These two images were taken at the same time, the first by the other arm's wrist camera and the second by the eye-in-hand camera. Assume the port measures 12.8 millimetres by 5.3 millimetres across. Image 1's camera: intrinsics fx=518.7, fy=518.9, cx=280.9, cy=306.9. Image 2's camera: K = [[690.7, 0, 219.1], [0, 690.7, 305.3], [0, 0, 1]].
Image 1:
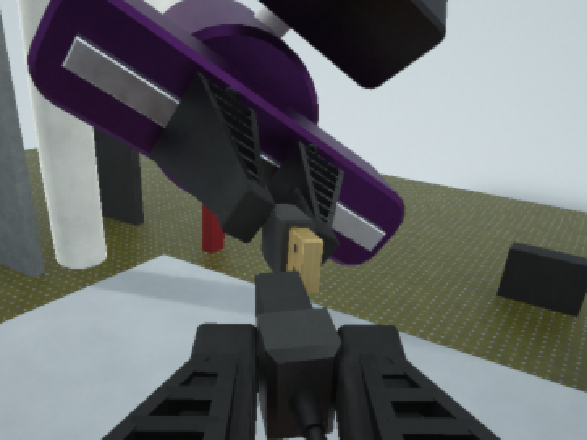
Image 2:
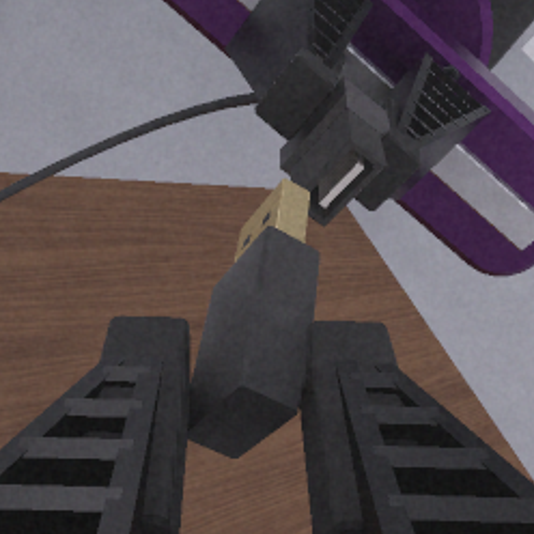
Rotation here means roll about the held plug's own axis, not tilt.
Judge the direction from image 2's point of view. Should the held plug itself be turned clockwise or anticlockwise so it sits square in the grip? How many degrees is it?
anticlockwise, 28°
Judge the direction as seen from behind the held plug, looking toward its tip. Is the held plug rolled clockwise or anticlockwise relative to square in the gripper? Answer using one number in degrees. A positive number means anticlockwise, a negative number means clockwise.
-28
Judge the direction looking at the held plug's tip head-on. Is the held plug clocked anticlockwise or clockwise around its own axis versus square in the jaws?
anticlockwise
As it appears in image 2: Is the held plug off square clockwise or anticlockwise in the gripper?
clockwise
